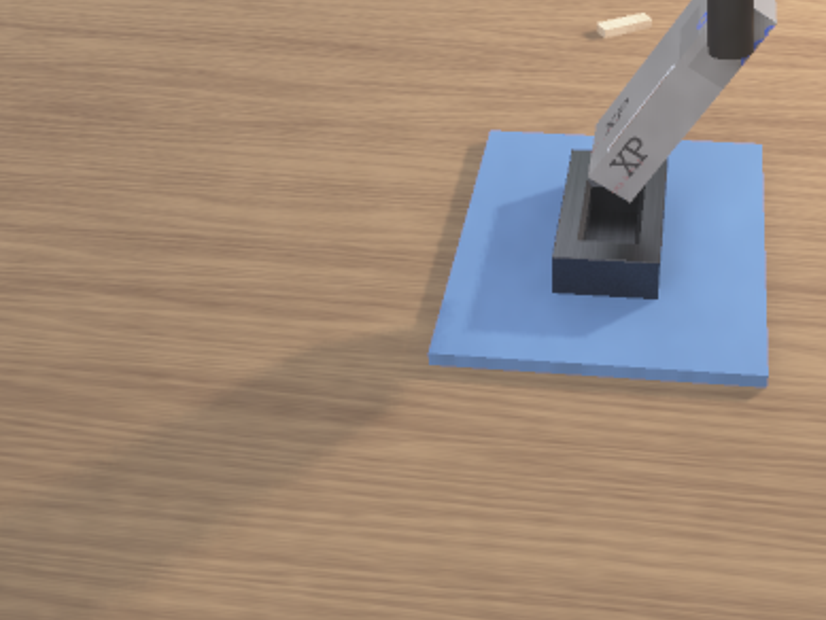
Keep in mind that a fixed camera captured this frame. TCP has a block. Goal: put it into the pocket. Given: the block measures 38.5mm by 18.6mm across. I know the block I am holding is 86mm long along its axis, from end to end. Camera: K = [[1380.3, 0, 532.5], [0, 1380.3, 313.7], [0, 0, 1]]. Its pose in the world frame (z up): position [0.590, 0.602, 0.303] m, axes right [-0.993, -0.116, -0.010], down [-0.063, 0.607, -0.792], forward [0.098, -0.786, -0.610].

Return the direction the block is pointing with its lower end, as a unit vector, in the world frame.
[0.54, 0.01, -0.84]
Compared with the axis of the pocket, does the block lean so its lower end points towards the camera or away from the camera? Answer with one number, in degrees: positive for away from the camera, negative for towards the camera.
+1
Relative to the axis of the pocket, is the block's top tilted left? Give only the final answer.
No
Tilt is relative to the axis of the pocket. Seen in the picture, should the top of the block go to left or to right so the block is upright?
left
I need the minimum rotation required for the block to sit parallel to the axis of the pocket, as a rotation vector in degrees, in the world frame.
[0, 32, 0]
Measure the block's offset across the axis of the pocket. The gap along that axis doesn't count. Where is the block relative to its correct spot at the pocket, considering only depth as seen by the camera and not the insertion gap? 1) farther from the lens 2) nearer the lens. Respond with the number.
2
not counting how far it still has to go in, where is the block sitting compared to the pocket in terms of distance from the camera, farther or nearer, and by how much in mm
nearer, 6.0 mm
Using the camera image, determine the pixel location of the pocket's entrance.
[612, 210]
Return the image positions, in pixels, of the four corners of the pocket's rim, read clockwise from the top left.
[591, 182], [640, 184], [634, 240], [582, 237]
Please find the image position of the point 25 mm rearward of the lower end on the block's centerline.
[650, 114]
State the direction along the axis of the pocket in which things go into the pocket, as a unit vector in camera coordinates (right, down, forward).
[0.01, 0.79, 0.61]
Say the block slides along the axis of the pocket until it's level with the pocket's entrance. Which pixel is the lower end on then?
[610, 218]
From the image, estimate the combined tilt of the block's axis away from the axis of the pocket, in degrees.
32
